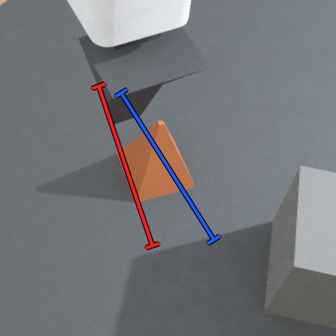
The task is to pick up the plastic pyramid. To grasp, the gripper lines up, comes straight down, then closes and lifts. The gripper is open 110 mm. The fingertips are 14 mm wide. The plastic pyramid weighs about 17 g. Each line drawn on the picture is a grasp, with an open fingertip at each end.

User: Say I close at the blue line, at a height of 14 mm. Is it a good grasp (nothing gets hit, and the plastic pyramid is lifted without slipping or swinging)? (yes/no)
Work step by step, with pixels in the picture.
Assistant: Open fingertips: [121, 93] and [214, 239]
Way in: clear.
The fingers overlap it by 28 mm from their tips.
Width at the pads: 25 mm
Once gripped, the pads press on it about 20° from head-on.
Weight: about 17 g
Center of mass: [156, 158], 2 mm horizontally from the middle of where it's gripped
The pads can hold that.
Answer: yes
